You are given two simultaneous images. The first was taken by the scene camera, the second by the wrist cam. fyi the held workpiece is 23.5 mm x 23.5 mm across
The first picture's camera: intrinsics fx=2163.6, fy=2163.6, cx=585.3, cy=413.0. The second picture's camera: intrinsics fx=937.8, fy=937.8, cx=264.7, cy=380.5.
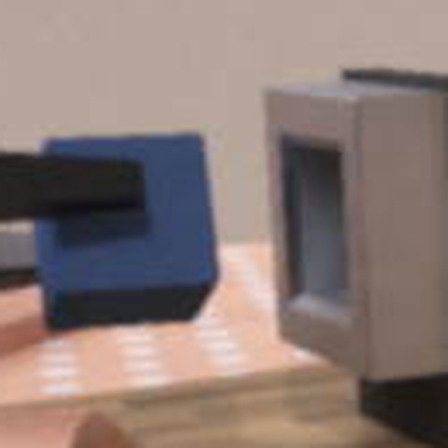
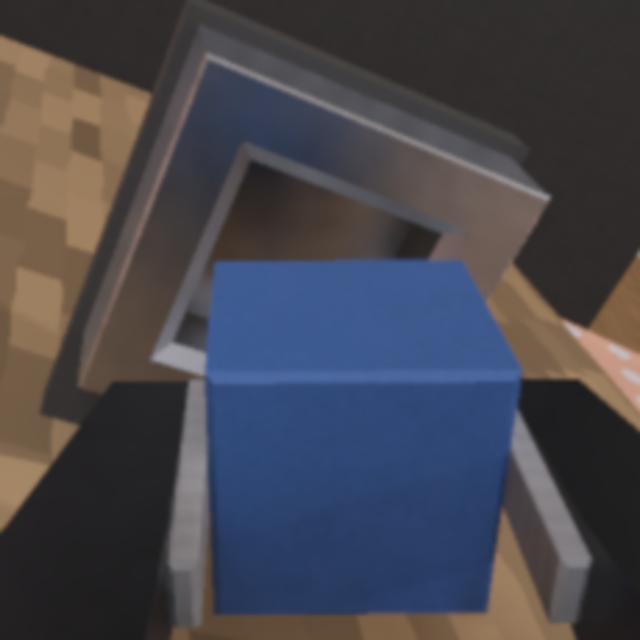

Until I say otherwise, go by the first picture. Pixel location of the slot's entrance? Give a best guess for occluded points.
(313, 227)
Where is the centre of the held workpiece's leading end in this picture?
(201, 230)
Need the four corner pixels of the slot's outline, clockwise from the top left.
(283, 143), (337, 154), (346, 315), (291, 294)
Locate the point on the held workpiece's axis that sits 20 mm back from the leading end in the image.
(69, 236)
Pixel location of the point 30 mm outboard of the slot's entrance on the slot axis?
(128, 243)
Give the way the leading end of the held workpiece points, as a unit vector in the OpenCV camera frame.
[0.93, -0.08, 0.35]
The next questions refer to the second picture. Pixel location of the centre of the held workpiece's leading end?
(334, 367)
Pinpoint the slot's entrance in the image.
(307, 296)
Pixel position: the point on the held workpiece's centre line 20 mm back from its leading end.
(352, 478)
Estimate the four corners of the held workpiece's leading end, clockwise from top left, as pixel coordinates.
(222, 265), (453, 264), (434, 458), (227, 460)
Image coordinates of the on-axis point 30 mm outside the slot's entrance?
(353, 442)
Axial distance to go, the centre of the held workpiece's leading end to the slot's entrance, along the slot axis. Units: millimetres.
18.4 mm
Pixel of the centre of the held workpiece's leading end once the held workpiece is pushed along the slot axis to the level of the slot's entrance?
(308, 288)
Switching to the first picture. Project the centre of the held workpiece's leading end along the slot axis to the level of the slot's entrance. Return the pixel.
(312, 220)
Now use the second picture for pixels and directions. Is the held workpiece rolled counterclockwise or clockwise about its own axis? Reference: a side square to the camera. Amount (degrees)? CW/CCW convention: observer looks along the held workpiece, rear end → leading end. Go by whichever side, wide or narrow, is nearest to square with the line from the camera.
Clockwise, 10°
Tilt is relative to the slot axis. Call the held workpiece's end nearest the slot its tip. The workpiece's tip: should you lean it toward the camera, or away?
toward
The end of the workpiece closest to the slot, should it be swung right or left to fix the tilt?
It should be swung left.
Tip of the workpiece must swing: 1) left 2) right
1
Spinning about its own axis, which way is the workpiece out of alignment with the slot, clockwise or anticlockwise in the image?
It's out anticlockwise.
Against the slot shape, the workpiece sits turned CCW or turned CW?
CCW
